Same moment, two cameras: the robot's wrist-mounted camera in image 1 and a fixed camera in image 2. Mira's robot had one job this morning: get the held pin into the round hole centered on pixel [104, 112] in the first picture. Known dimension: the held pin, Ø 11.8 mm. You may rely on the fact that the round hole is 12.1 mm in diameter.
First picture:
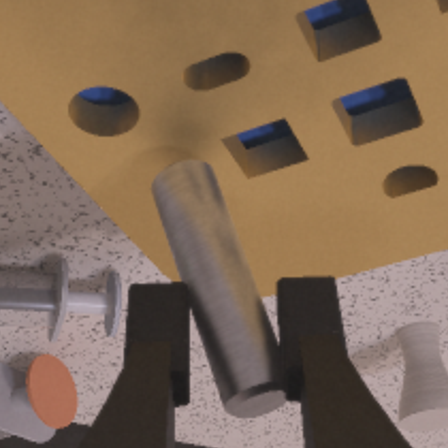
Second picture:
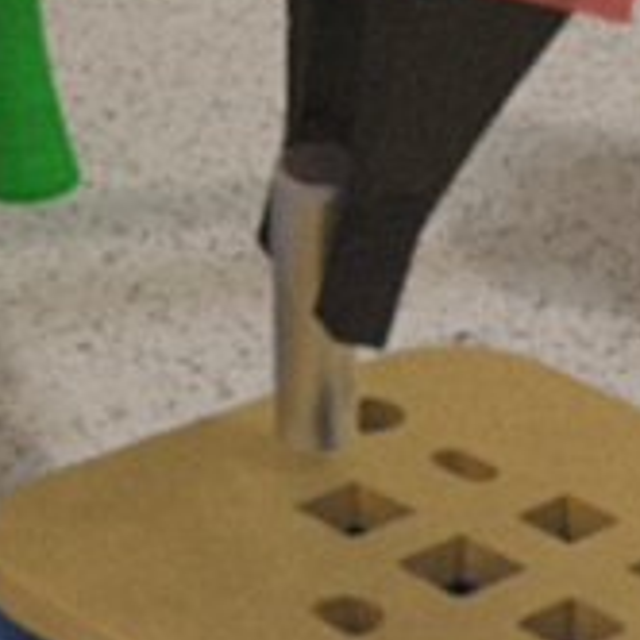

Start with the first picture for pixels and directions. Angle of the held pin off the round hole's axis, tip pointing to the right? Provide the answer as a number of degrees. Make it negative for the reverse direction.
-15.8
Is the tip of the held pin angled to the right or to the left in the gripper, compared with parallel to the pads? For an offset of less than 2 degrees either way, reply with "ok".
Left
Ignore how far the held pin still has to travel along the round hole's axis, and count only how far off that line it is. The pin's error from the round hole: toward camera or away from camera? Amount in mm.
Away from camera, 10.3 mm.
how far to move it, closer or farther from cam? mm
closer, 10.3 mm
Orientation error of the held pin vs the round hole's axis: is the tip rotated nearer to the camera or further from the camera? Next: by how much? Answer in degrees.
Nearer, 2.5 degrees
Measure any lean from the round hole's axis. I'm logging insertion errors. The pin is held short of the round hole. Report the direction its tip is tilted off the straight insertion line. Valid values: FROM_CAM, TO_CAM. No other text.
TO_CAM
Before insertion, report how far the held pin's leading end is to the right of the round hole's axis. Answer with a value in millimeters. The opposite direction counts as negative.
+13.4
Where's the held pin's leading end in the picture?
[181, 176]
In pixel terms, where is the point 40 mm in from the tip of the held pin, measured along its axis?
[250, 373]
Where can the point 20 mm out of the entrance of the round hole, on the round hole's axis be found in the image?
[100, 206]
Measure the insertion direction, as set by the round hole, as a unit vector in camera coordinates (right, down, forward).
[-0.04, -0.87, 0.50]
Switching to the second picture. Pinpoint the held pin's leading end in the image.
[314, 430]
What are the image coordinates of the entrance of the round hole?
[364, 414]
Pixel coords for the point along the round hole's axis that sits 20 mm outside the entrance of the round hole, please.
[365, 287]
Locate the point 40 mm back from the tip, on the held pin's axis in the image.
[317, 201]
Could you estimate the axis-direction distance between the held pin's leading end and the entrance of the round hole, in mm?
4.8 mm
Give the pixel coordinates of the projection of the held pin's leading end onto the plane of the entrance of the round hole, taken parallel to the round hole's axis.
[315, 461]
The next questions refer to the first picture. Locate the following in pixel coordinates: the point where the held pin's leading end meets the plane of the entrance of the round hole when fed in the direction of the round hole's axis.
[180, 155]
